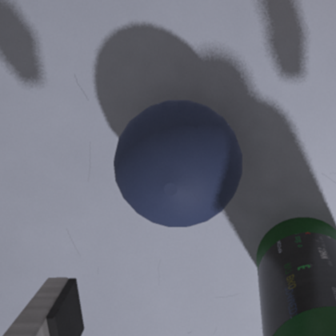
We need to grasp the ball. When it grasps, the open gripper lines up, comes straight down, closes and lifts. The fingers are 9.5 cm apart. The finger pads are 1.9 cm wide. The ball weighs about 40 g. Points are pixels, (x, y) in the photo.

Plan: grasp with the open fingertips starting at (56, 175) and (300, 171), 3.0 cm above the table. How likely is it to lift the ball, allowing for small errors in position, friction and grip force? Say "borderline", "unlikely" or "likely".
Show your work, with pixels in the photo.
Way in: clear.
The fingers overlap it by 2.0 cm from their tips.
Width at the pads: 4.8 cm
Once gripped, the pads press on it about 10° from head-on.
Weight: about 40 g
Center of mass: (179, 163), 0.2 cm horizontally from the middle of where it's gripped
The pads can hold that.
Answer: likely
